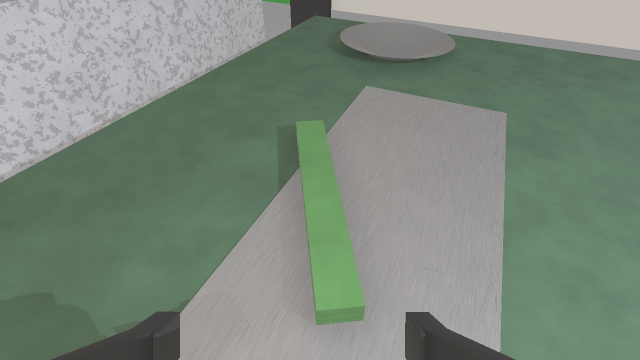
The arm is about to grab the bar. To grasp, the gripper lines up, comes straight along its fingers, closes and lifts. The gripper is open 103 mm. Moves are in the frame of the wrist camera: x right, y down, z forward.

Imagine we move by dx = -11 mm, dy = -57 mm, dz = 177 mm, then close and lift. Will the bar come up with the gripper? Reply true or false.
true

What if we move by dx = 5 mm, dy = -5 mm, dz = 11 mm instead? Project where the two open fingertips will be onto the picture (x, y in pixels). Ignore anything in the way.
[200, 313] and [409, 313]

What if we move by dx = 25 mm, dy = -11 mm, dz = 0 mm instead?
[235, 310] and [459, 310]

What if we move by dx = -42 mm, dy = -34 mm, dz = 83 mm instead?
[172, 231] and [316, 231]

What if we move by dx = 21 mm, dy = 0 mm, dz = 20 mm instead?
[237, 316] and [434, 316]

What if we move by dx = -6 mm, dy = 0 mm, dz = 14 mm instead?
[180, 321] and [385, 321]

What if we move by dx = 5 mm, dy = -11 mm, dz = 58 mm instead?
[227, 274] and [388, 274]
